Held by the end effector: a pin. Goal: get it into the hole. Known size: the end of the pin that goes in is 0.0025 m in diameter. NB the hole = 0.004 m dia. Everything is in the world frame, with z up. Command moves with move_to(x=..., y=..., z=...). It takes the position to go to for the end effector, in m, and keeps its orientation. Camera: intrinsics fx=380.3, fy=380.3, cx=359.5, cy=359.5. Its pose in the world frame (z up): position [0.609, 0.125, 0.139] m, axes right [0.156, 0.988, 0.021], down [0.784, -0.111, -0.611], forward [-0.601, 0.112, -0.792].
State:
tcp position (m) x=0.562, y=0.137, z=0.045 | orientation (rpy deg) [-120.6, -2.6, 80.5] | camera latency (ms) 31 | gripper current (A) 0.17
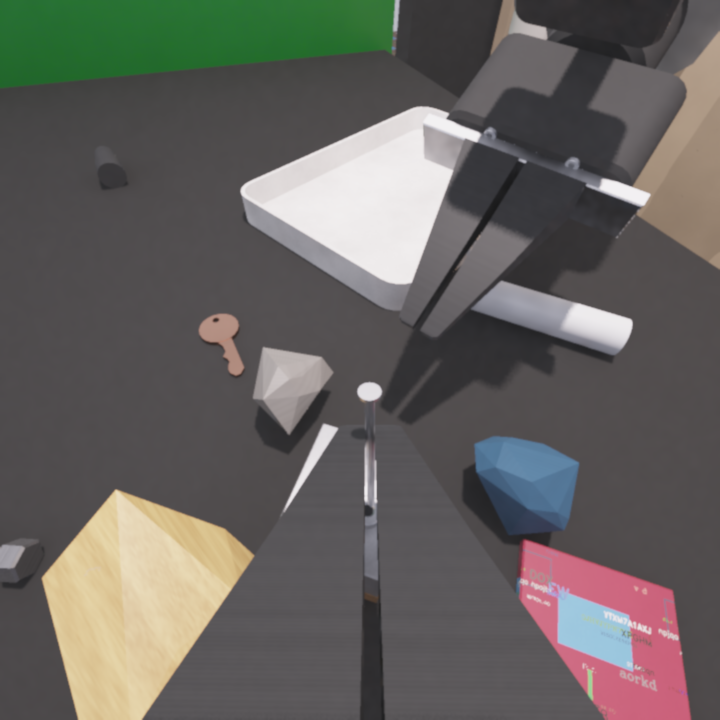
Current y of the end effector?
0.137
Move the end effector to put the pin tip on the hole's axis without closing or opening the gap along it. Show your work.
Now at x=0.562, y=0.137, z=0.045
Move by x=0.000, y=-0.001, z=0.000
x: 0.562 + 0.000 = 0.562
y: 0.137 - 0.001 = 0.136
z: 0.045 + 0.000 = 0.045
Answer: move_to(x=0.562, y=0.136, z=0.045)
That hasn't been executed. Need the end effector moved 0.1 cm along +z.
move_to(x=0.562, y=0.137, z=0.046)
